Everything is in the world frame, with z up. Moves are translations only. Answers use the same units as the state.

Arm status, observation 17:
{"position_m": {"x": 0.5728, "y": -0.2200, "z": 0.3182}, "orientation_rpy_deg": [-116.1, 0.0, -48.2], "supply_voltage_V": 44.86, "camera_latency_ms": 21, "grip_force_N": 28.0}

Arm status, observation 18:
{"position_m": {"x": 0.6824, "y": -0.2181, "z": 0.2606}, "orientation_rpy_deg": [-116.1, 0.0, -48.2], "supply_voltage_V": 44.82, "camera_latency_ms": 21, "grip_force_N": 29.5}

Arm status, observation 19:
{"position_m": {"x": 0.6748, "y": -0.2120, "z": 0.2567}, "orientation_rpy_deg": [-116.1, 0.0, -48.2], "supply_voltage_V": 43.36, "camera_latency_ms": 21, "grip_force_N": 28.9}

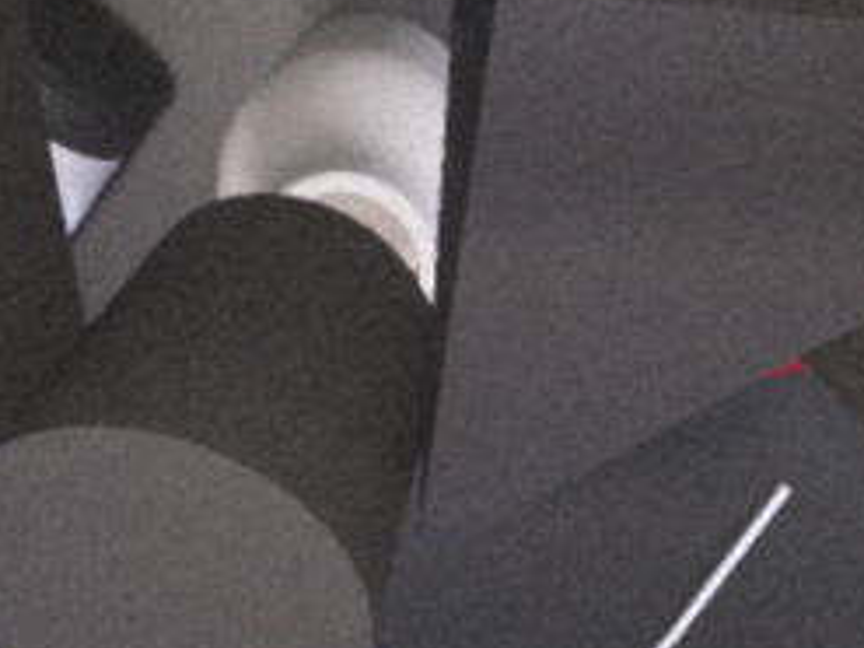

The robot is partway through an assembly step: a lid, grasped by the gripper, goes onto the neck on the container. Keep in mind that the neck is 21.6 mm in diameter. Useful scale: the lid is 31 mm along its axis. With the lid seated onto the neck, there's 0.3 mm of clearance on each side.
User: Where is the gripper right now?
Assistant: {"x": 0.6748, "y": -0.2120, "z": 0.2567}

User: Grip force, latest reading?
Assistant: 28.9 N

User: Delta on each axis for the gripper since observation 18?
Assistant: {"x": -0.0076, "y": 0.0061, "z": -0.0039}
